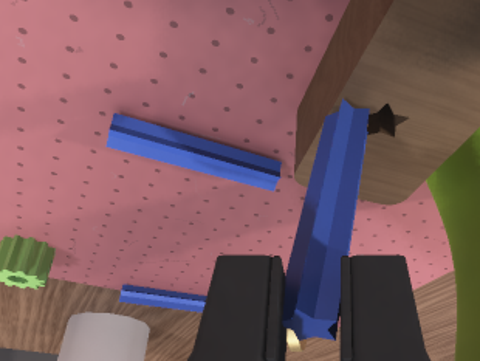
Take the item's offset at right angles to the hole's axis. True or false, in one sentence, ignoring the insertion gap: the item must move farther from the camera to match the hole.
True, it must move farther from the camera.
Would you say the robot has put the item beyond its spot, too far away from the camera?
No
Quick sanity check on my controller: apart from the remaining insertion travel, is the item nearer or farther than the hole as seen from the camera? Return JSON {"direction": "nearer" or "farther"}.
{"direction": "nearer"}
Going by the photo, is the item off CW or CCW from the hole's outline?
It's off 22° CCW.
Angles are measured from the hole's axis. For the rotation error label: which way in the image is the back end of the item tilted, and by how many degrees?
Left, 7°
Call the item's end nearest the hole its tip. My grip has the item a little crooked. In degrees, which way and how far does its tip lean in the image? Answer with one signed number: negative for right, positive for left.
-7°
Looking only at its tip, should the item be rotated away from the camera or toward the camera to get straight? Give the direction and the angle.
Toward the camera, 12°
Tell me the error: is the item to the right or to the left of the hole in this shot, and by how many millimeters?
To the left, 8.8 millimeters
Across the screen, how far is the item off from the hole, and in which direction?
8.8 mm to the left
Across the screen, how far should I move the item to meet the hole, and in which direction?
8.8 mm to the right
